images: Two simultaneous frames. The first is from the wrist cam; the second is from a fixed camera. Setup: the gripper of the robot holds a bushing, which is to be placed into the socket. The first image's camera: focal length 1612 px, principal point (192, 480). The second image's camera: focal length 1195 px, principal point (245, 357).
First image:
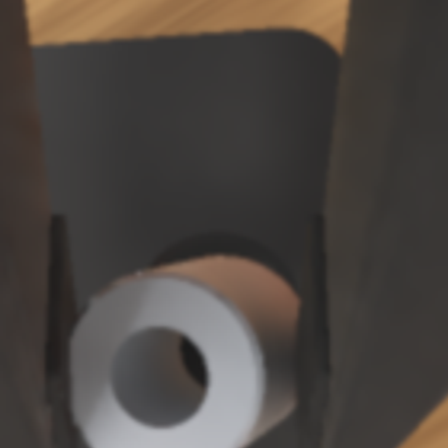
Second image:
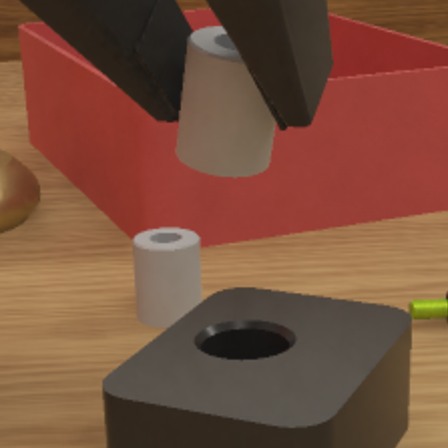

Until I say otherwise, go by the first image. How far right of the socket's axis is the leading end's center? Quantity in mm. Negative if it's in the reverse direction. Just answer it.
2
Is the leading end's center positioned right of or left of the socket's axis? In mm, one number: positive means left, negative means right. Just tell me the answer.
-2
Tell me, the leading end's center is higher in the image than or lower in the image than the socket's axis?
Higher
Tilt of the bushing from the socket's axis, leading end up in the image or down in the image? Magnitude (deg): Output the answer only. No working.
4° down
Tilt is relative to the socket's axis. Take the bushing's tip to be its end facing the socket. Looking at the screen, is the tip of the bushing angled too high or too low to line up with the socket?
Too low
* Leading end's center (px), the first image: (223, 348)
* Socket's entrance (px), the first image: (217, 318)
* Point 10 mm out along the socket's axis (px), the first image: (215, 332)
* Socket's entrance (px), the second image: (245, 339)
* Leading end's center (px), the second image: (222, 156)
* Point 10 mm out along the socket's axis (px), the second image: (244, 296)
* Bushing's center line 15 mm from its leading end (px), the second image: (232, 85)
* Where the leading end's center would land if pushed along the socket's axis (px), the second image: (228, 344)
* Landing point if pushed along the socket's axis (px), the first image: (232, 288)
